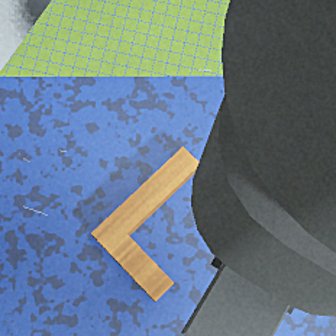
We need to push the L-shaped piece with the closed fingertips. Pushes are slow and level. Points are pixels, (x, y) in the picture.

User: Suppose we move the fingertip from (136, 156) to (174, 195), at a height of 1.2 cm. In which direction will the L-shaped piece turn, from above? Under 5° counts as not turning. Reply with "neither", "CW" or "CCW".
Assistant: CW
